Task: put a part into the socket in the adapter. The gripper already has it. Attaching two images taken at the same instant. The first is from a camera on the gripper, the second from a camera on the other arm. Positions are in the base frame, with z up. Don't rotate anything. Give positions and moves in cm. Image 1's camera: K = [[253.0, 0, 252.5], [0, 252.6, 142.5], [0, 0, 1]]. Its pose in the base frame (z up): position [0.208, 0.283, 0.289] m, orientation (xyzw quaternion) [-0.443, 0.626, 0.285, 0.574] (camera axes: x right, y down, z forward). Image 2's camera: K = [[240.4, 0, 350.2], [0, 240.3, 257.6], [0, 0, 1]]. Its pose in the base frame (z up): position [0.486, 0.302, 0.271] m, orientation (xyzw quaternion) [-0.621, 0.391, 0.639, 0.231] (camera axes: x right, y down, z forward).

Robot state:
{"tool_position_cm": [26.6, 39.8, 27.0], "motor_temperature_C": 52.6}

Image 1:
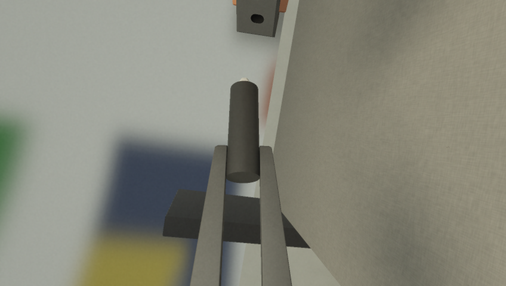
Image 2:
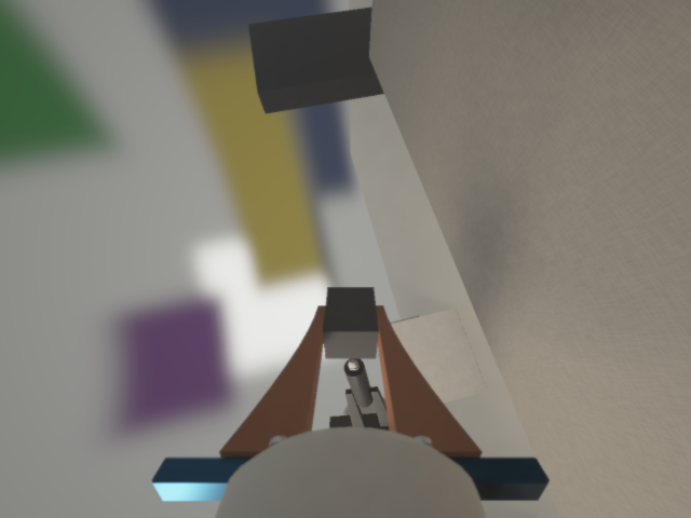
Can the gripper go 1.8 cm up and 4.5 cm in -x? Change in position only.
[-4.5, 0.0, 1.8]
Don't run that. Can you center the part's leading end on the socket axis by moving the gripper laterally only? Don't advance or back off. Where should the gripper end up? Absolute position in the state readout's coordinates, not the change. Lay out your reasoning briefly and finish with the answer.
Now at [26.6, 39.8, 27.0]
Move by [0.0, -0.8, 0.2]
x: 26.6 + 0.0 = 26.6
y: 39.8 - 0.8 = 39.0
z: 27.0 + 0.2 = 27.2
Final answer: [26.6, 39.0, 27.2]
